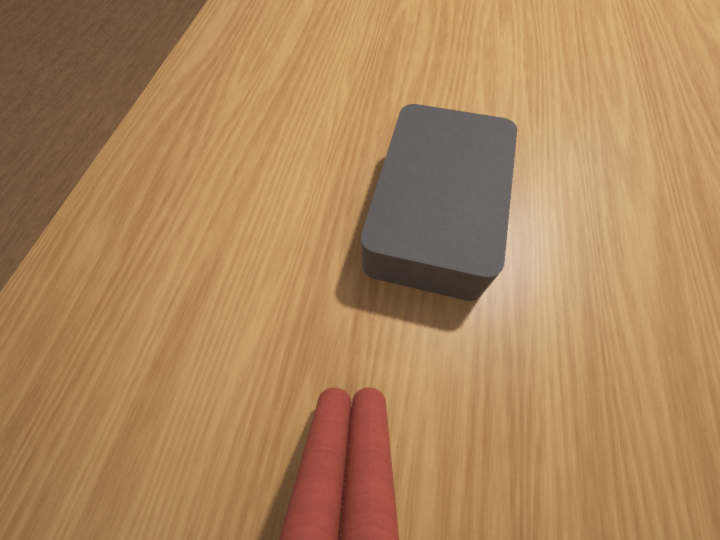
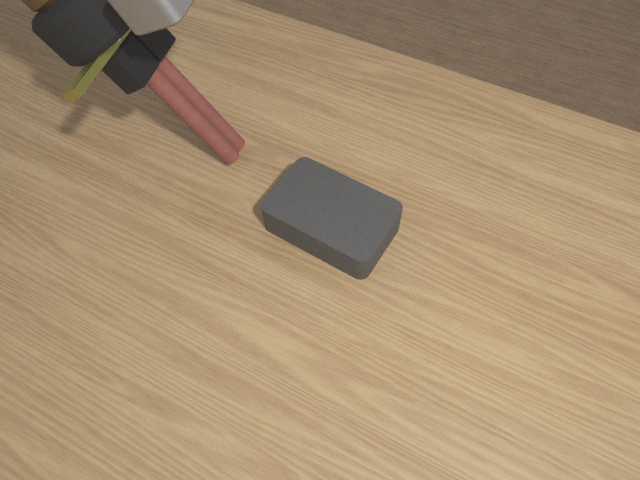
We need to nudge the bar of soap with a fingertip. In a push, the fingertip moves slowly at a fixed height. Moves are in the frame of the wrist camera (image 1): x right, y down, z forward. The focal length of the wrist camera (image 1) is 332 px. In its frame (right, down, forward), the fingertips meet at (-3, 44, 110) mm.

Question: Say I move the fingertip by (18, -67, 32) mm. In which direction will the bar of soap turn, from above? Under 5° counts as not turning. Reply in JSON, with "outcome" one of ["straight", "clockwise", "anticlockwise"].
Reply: {"outcome": "clockwise"}
